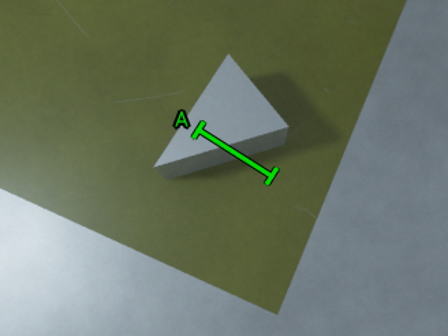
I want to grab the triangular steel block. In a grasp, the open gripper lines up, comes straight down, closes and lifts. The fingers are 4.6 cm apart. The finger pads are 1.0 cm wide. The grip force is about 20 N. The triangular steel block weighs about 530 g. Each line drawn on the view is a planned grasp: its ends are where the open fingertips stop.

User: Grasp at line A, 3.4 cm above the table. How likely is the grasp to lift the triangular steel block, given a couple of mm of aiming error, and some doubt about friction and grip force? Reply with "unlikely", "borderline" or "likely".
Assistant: unlikely
